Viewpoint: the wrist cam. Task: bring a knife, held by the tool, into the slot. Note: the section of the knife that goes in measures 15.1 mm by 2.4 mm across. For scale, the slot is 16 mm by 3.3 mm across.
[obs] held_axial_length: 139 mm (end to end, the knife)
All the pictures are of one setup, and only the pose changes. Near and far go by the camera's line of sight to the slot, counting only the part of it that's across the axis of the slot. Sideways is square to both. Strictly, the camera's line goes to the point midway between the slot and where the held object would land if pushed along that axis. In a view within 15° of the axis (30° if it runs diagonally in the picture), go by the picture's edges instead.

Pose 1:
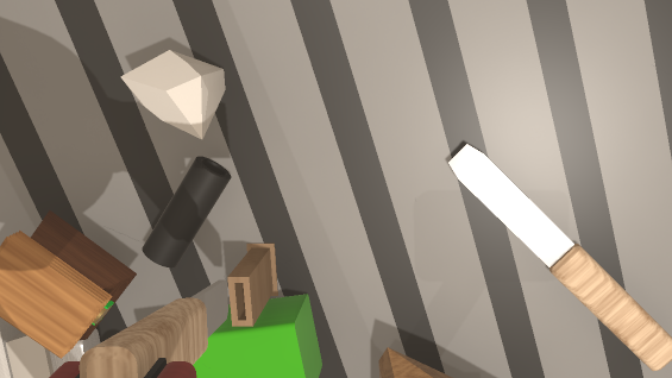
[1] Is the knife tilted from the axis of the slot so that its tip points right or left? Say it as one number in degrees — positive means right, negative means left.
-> -7
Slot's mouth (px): [240, 301]
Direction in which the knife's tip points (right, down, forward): [-0.11, -0.10, 0.99]

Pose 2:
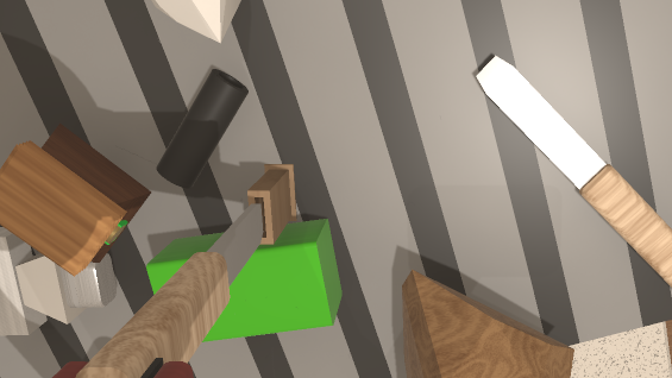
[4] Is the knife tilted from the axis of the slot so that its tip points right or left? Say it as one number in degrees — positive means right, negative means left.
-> 0
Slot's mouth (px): [260, 217]
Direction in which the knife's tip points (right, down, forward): [0.00, -0.34, 0.94]

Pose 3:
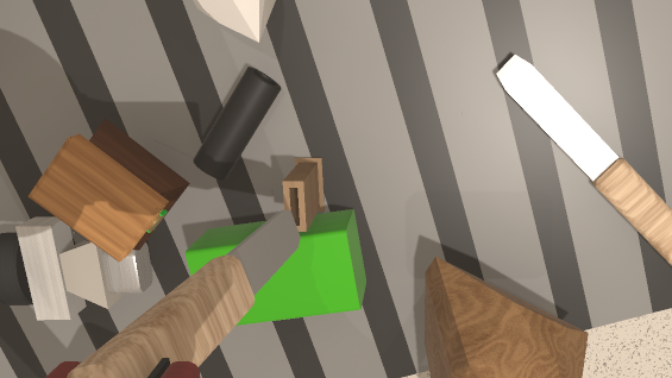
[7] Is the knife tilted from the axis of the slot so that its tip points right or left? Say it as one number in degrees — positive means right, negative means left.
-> 6
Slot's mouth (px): [294, 206]
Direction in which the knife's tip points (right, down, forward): [0.10, -0.32, 0.94]

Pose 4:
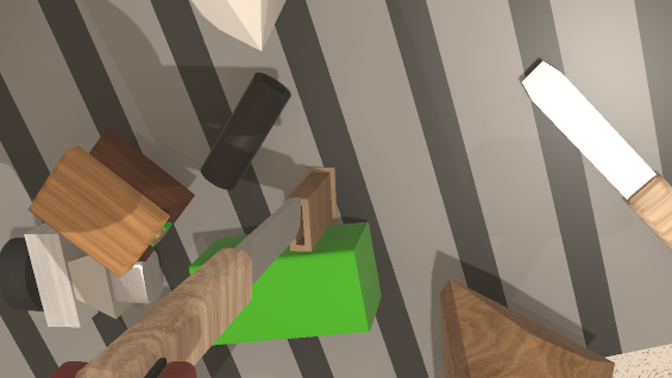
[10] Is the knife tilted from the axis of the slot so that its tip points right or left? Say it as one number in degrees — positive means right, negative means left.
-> 2
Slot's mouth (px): [299, 225]
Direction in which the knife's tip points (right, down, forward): [0.12, -0.36, 0.93]

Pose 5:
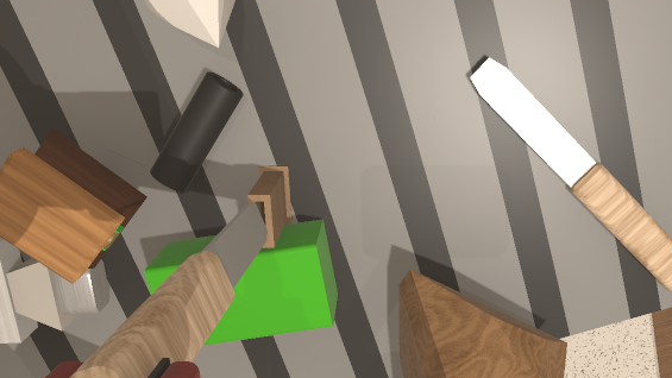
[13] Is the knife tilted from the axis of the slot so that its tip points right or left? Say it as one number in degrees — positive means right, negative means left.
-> 3
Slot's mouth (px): [261, 221]
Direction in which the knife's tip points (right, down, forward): [0.00, -0.34, 0.94]

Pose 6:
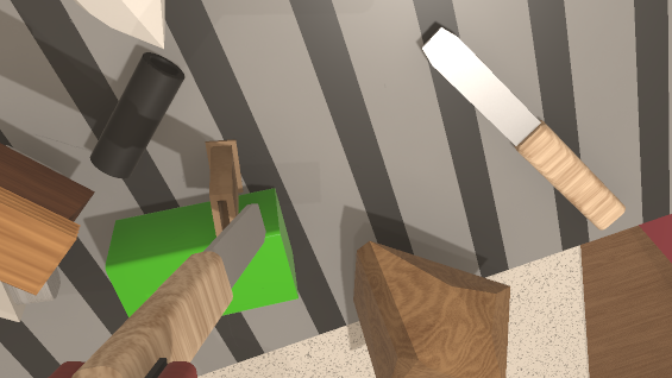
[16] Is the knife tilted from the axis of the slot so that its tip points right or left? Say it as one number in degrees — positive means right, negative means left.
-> 14
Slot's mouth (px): [224, 218]
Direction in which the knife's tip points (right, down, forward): [0.00, -0.34, 0.94]

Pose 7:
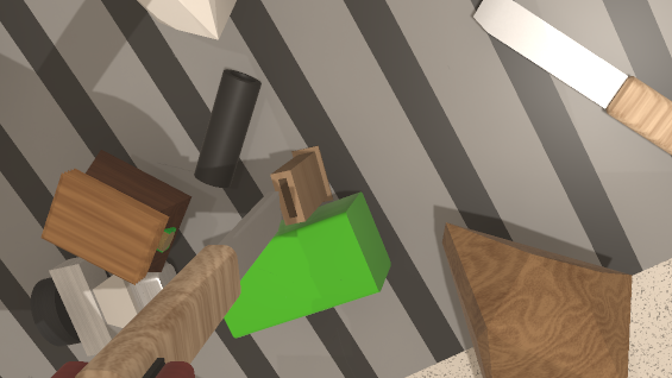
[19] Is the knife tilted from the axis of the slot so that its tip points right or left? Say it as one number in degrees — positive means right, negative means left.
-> -2
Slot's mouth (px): [287, 198]
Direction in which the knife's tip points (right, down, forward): [0.06, -0.38, 0.92]

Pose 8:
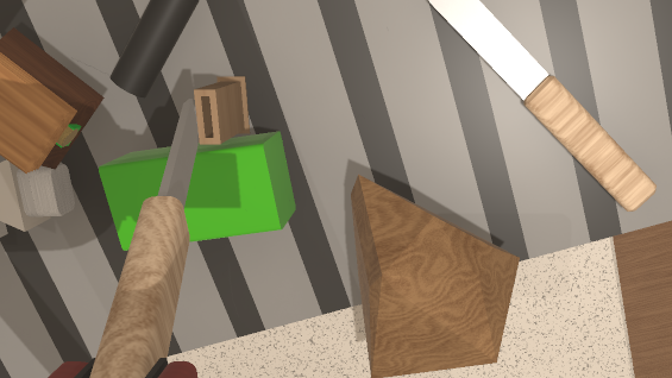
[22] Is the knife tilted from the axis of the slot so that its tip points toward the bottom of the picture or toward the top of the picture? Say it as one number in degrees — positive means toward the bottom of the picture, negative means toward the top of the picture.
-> -21
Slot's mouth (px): [207, 117]
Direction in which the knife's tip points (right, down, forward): [-0.14, -0.63, 0.77]
